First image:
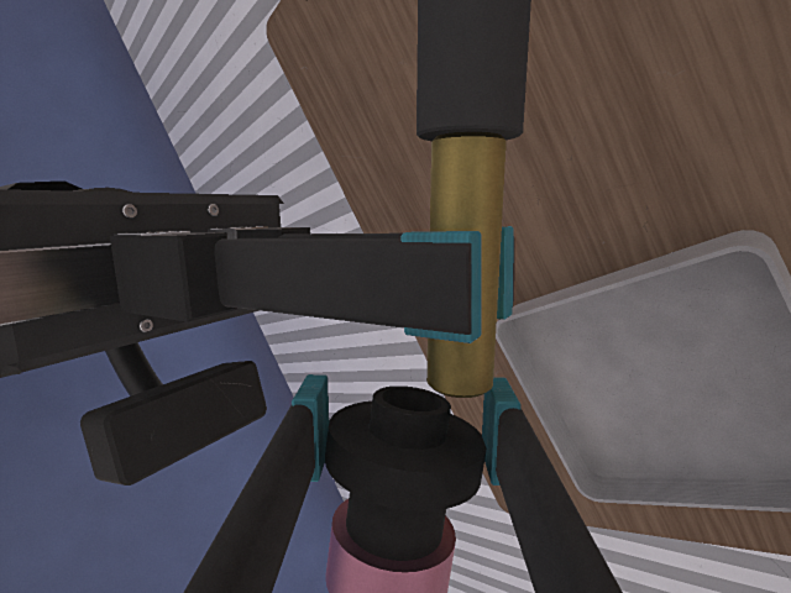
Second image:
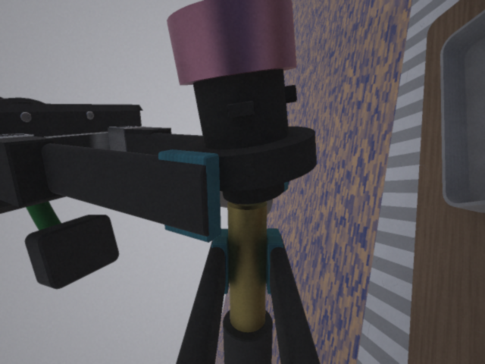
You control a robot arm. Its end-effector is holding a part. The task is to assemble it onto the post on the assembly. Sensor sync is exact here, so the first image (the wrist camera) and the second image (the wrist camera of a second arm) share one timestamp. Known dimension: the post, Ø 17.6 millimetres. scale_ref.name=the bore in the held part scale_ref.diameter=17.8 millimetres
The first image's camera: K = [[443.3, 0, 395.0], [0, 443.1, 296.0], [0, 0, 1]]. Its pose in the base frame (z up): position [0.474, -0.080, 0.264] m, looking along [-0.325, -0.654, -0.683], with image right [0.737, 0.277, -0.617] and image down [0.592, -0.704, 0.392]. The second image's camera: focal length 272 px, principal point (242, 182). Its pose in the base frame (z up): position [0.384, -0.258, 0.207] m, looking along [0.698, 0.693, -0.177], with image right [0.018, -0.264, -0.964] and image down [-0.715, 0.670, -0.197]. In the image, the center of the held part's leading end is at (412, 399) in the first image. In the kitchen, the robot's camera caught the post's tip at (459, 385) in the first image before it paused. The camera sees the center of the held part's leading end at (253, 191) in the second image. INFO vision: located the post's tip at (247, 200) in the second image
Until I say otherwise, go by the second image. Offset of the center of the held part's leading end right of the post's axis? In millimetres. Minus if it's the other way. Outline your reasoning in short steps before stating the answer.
Leading end at (253, 191), post at (247, 200)
Gap along the axis ≈ 8.8 mm
Pushed straight on, it lands at (253, 213)
Its miss has a component of 6.4 px right
Scale that way ≈ 2.43 px/mm
Offset = 6.4 / 2.43 = 2.6 mm
Answer: +2.6
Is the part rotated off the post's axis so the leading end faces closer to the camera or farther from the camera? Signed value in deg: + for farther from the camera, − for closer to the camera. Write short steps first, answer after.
Leading end at (253, 191)
50 mm back along its center line: (233, 45)
If it were straight, that would be at (254, 45)
The difference has a component of 2.4 px closer to the camera
At about 0.7 px/mm, that's 2.4 / 0.7 = 3.4 mm
Its rear end leans asin(3.4 / 50) = 4° that way, so its leading end points farther from the camera
Answer: +4
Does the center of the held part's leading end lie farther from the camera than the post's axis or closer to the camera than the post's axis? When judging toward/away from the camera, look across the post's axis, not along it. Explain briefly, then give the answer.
The second image: leading end at (253, 191), post at (247, 200)
The first image: leading end at (412, 399), post at (459, 385)
Let g be the gap along the axis, d the offset away from the second image's camera, and s the offset to the right in the second image
s ≈ 2.6 mm
In the second image it looks 3.2 mm out along the axis: 0.95 g + 0.32 d = 3.2
In the first image it looks -13.7 mm across the axis (right is positive): 0.93 d + 0.37 s = -13.7
Solving: g = 8.7 mm, d = -15.8 mm
Answer: Closer
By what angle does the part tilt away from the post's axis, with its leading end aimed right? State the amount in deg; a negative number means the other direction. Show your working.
Leading end at (253, 191)
50 mm back along its center line: (233, 45)
If it were straight, that would be at (254, 45)
The difference has a component of 20.3 px left
At about 3.11 px/mm, that's 20.3 / 3.11 = 6.5 mm
Its rear end leans asin(6.5 / 50) = 7° that way, so its leading end points right
Answer: +7
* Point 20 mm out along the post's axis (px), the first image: (456, 453)
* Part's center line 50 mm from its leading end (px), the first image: (390, 553)
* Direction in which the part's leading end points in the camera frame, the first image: [0.13, -0.98, -0.13]
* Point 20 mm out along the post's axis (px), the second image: (247, 155)
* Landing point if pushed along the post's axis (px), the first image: (412, 371)
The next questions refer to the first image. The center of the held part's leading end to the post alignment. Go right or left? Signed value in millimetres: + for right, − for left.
+13.1
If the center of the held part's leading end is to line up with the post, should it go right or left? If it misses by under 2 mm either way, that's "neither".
Right
